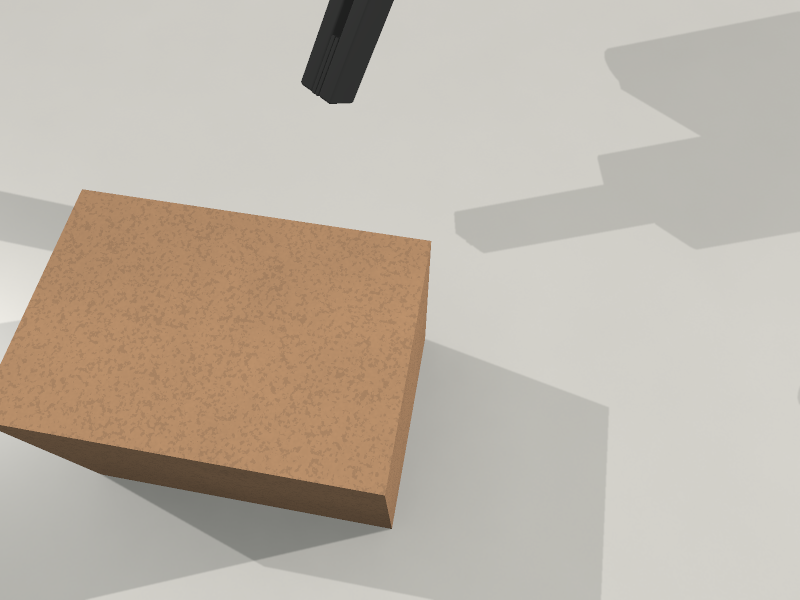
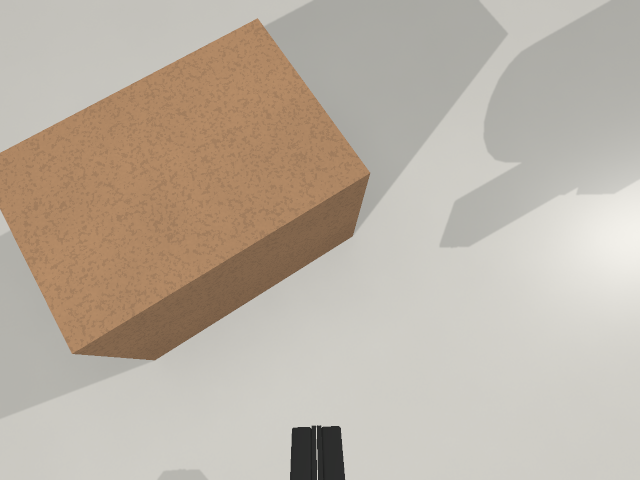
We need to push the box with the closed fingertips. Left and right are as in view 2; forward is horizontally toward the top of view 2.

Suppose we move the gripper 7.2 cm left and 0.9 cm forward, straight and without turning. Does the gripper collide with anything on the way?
No.

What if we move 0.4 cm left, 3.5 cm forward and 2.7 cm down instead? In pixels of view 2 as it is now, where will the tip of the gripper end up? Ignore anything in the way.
(303, 319)
